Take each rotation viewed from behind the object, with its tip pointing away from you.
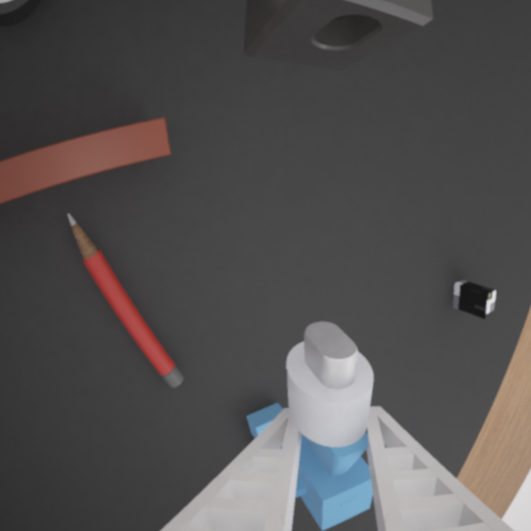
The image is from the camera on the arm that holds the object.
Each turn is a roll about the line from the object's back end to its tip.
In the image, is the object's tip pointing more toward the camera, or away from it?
Toward
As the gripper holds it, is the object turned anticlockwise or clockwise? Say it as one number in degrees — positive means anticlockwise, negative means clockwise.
-29
